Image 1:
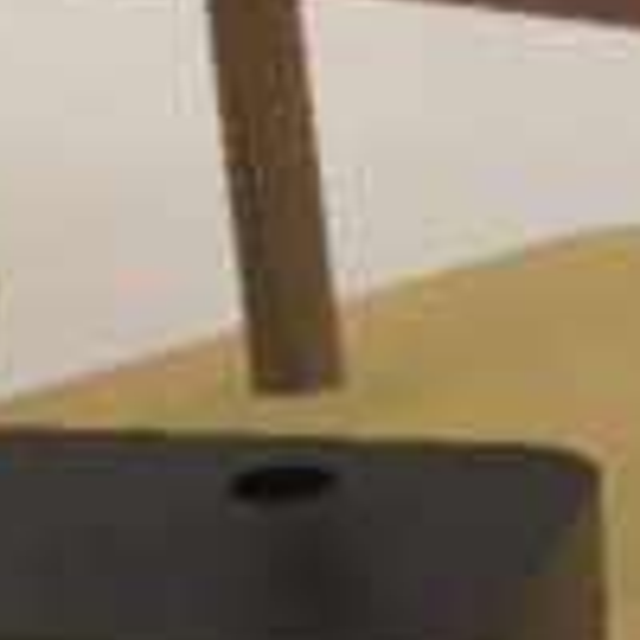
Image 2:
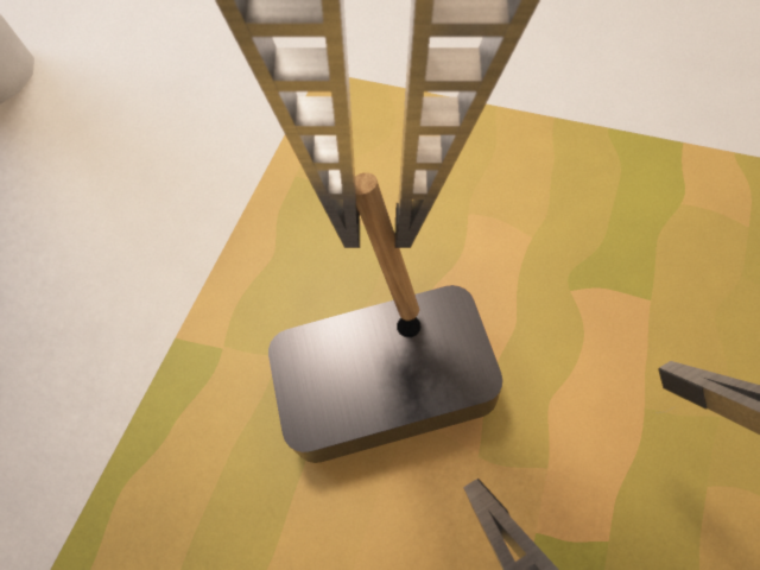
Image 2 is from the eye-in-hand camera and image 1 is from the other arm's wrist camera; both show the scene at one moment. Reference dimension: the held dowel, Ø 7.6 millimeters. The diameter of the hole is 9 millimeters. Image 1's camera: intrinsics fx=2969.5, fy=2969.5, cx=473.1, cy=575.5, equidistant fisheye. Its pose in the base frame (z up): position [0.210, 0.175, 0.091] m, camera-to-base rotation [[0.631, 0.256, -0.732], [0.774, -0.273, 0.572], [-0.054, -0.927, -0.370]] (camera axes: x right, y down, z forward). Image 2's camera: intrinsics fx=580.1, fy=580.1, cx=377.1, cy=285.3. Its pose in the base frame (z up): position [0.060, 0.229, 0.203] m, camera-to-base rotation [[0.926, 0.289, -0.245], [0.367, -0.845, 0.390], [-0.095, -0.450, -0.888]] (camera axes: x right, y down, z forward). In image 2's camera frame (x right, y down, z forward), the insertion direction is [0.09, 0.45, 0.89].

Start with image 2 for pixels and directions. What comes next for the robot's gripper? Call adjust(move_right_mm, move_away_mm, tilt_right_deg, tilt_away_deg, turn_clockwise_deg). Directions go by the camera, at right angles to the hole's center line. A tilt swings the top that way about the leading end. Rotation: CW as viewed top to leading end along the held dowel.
adjust(-0.7, -2.9, 7, -8, 0)
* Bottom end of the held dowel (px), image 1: (299, 389)
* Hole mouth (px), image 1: (281, 483)
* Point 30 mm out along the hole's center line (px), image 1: (253, 121)
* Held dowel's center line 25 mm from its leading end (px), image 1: (262, 82)
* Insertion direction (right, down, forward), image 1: [0.05, 0.93, 0.37]
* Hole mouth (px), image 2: (408, 326)
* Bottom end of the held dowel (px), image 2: (408, 310)
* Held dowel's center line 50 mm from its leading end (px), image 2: (376, 219)
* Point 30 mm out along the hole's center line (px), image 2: (404, 289)
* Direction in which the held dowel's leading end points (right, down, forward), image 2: [0.23, 0.55, 0.81]
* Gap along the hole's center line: 7.1 mm
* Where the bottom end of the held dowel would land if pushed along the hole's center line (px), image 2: (409, 318)
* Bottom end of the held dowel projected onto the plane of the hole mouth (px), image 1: (305, 472)

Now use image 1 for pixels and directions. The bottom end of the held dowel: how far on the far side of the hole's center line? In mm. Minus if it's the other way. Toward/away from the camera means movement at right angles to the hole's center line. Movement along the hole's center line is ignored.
2.2
